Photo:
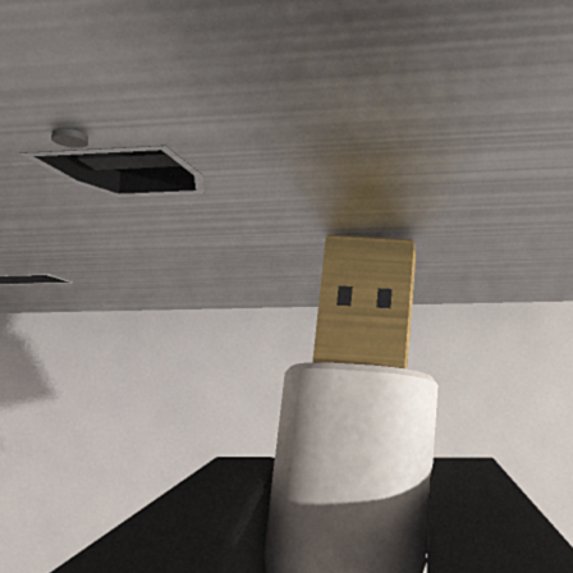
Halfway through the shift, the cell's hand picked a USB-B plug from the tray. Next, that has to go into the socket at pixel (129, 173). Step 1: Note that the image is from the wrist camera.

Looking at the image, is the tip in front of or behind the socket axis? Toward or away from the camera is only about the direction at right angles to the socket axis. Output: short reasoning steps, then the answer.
Tip at [373, 249], socket at [129, 173]
Gap along the axis ≈ 0.7 mm
Pushed straight in, it lands at [373, 241]
Its miss has a component of 52.8 px away from the viewer
Scale that way ≈ 3.42 px/mm
Offset = 52.8 / 3.42 = 15.4 mm
Final answer: Behind
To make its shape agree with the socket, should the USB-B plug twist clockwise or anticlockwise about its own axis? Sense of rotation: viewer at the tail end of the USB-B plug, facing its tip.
Anticlockwise
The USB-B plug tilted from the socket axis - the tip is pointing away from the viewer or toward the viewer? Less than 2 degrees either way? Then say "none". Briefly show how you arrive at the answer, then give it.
If it were straight, the USB-B plug would be seen about 76° from end-on
It's seen about 72° from end-on
Its tail end leans 76 - 72 = 4° toward the viewer, so its tip points away from the viewer
Final answer: Away
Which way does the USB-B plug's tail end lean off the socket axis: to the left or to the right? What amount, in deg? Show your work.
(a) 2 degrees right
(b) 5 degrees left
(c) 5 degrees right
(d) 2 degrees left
Tip at [373, 249]
20 mm back along its center line: [354, 463]
If it were straight, that would be at [371, 463]
The difference has a component of 19.3 px to the left
At about 11.07 px/mm, that's 19.3 / 11.07 = 1.7 mm
Its tail end leans asin(1.7 / 20) = 5° that way, so its tip points to the right
Final answer: b
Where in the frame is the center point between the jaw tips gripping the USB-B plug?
[356, 499]
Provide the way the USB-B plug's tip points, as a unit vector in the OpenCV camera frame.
[0.07, -0.97, 0.23]
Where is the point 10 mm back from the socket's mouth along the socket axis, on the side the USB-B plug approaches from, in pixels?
[120, 316]
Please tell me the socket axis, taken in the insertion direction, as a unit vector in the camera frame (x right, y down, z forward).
[0.00, -0.99, 0.14]
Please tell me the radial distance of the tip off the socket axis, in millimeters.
24.7 mm
